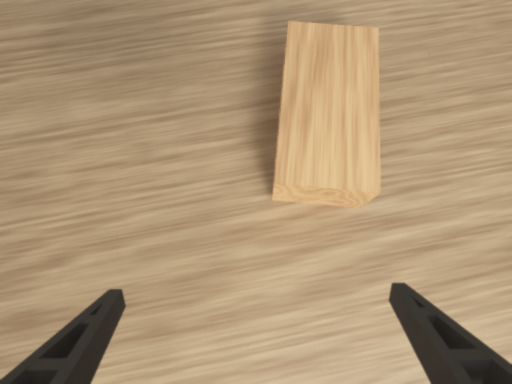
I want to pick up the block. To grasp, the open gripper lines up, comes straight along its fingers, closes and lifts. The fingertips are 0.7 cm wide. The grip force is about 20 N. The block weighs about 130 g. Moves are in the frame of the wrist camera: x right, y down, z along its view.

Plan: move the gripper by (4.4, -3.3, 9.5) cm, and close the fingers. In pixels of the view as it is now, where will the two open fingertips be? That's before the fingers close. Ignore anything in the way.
(264, 188) and (396, 186)

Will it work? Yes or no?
Yes
